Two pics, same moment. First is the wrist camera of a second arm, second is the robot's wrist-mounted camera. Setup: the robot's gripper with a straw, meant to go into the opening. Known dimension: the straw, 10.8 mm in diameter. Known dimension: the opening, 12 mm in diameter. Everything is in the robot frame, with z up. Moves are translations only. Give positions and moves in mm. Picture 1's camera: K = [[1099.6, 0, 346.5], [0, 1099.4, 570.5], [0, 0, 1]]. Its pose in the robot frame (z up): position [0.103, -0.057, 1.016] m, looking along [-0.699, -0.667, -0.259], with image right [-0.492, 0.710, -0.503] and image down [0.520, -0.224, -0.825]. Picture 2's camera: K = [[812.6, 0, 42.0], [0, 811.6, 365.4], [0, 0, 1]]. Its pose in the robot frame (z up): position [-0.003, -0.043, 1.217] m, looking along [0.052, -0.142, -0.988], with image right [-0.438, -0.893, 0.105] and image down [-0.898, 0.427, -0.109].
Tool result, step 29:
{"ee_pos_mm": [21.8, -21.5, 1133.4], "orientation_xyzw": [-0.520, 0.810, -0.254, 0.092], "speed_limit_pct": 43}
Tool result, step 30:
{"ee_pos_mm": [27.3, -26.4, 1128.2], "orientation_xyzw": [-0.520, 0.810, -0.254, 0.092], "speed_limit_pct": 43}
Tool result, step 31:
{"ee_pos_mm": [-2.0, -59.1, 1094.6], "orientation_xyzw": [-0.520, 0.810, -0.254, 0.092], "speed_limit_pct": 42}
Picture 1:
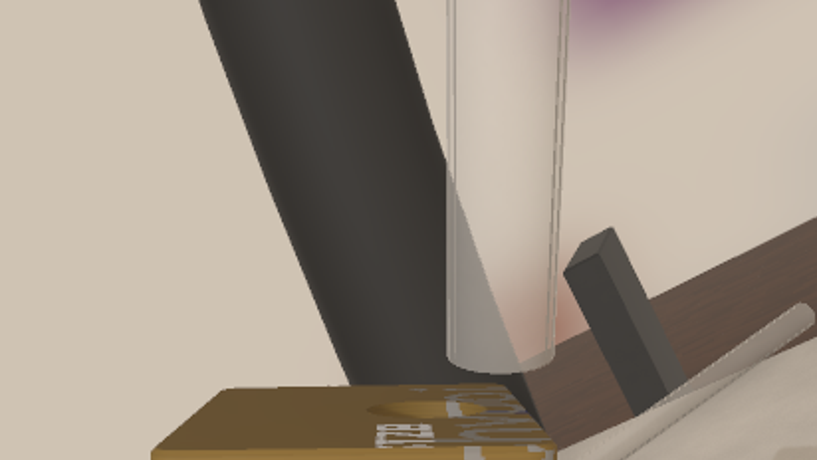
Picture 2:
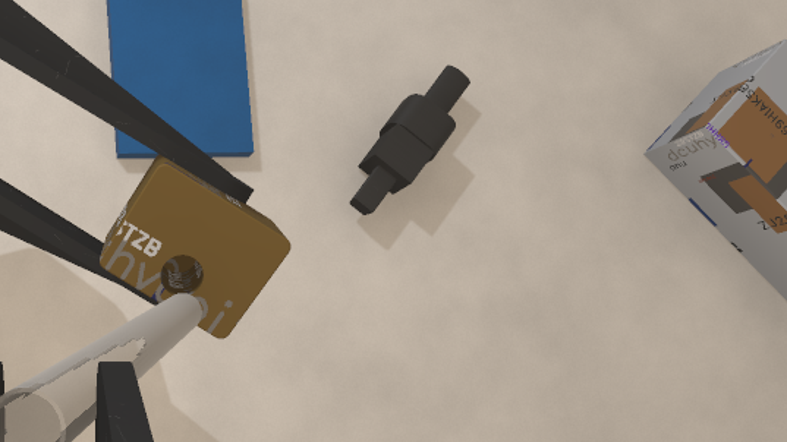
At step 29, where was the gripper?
[21.8, -21.5, 1133.4]
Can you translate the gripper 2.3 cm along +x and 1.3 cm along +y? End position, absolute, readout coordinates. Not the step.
[21.0, -46.1, 1094.6]
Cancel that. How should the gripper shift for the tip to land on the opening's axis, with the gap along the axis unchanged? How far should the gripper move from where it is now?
[8.0, -2.9, 4.0]
